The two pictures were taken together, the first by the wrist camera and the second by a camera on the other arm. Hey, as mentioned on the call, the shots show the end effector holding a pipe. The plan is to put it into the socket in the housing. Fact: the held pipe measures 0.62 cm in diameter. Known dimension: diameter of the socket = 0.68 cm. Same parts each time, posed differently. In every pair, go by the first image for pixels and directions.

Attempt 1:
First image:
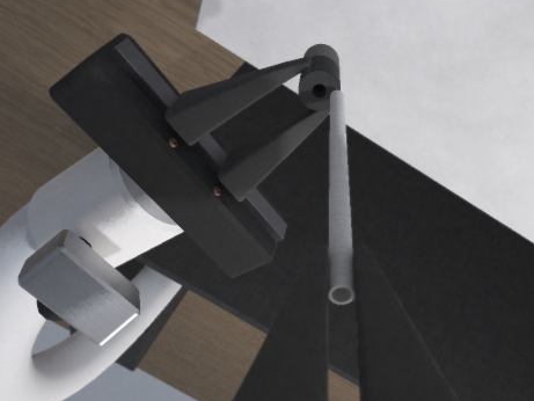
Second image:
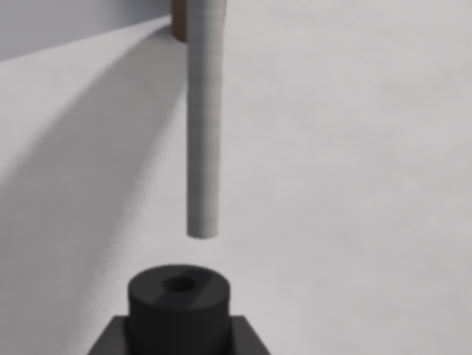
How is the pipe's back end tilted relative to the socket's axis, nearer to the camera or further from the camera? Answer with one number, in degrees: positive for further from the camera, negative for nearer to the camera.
0
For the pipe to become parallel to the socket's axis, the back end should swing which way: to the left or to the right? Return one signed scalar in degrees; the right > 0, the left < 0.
0
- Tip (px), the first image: (337, 96)
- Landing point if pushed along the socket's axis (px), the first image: (336, 91)

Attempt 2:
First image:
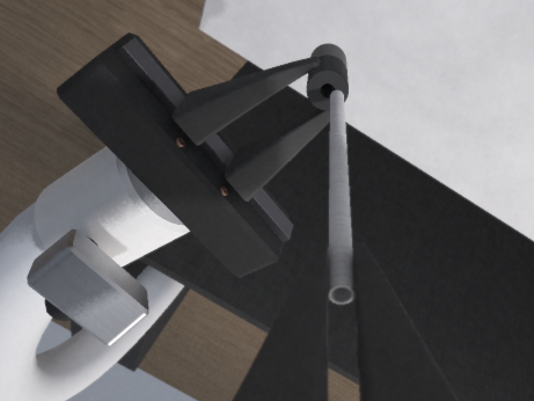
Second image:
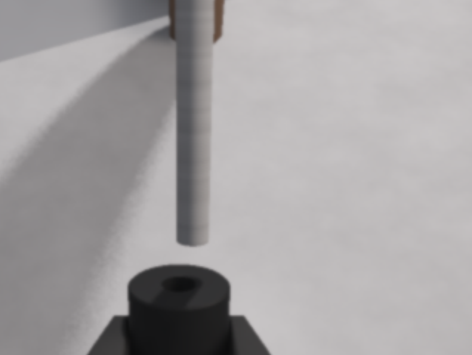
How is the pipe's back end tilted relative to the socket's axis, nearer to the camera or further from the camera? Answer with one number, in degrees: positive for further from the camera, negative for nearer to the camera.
0
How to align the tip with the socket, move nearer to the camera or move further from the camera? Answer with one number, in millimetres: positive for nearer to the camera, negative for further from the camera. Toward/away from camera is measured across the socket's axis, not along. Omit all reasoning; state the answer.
0
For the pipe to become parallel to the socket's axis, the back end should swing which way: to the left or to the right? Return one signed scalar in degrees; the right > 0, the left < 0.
0
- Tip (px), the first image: (337, 96)
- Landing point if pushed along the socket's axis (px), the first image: (336, 91)

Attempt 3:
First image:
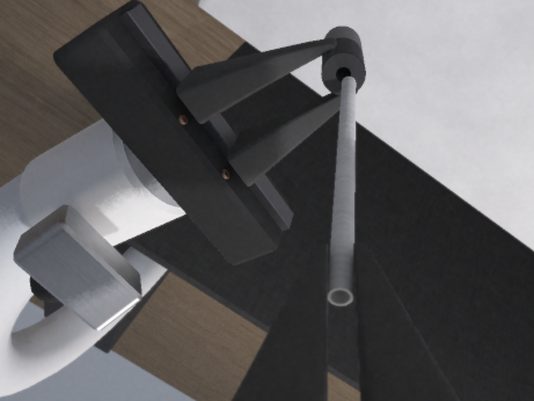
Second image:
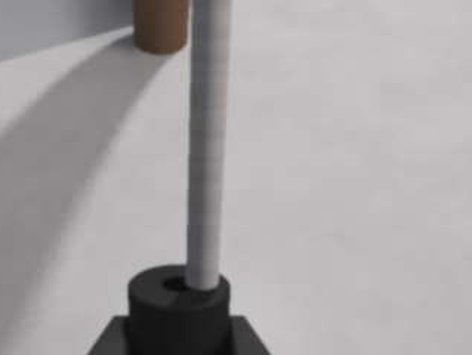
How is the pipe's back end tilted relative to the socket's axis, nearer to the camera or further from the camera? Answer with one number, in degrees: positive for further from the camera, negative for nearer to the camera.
2
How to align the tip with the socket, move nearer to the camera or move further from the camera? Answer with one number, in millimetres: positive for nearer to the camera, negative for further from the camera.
4
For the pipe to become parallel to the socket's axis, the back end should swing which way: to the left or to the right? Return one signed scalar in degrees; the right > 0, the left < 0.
2
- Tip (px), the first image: (348, 83)
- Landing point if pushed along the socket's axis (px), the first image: (348, 82)

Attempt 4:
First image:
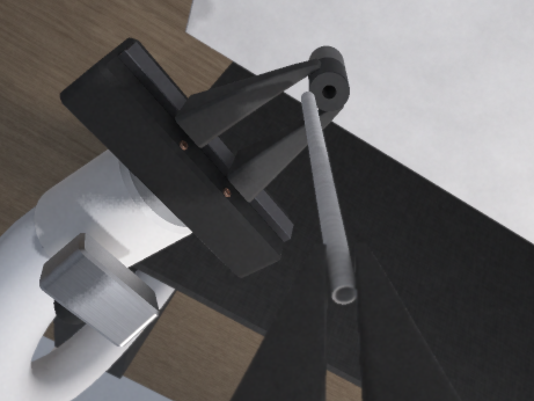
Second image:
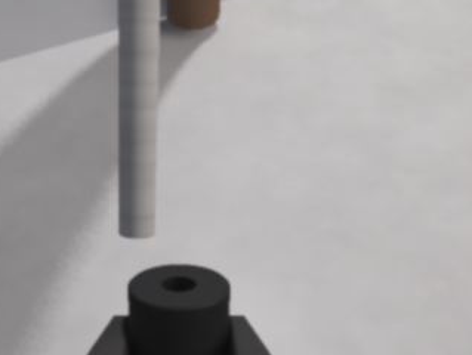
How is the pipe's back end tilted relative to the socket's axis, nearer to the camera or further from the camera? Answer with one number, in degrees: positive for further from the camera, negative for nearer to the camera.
0
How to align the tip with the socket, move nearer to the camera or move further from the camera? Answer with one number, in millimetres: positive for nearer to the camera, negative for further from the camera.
-2
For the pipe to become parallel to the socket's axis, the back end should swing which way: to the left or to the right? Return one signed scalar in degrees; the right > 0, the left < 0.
-4
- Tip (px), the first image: (307, 98)
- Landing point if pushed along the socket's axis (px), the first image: (307, 88)

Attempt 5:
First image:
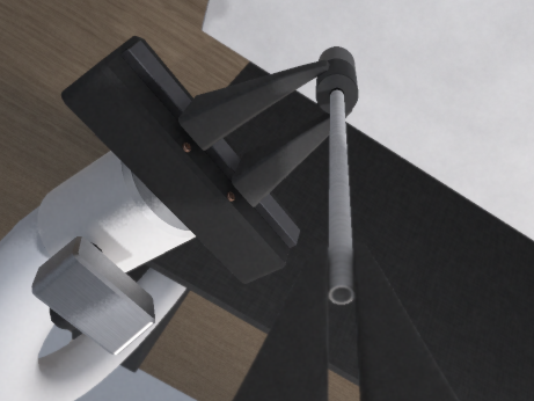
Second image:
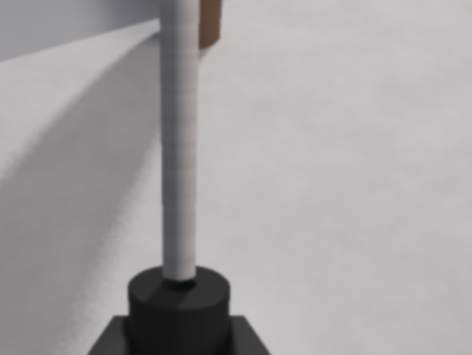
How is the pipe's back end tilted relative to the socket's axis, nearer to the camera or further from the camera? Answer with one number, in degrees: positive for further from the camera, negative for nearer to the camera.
0
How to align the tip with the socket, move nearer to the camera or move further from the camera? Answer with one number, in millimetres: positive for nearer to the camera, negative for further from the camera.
0
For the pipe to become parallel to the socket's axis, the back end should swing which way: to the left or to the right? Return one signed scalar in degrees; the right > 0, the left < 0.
0
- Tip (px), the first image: (337, 96)
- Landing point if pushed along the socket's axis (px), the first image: (337, 95)

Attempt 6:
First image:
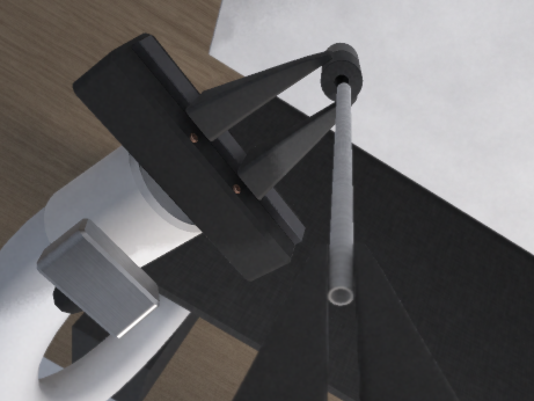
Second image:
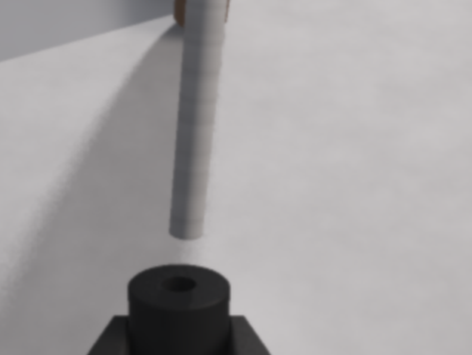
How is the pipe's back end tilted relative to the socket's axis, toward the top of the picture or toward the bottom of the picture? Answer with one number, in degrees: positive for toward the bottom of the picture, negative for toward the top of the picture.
6
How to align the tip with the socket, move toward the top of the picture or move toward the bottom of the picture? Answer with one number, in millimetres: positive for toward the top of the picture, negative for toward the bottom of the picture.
1
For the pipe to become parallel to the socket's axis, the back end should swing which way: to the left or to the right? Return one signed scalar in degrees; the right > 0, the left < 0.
1
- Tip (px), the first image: (343, 89)
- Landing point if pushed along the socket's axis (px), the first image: (343, 83)
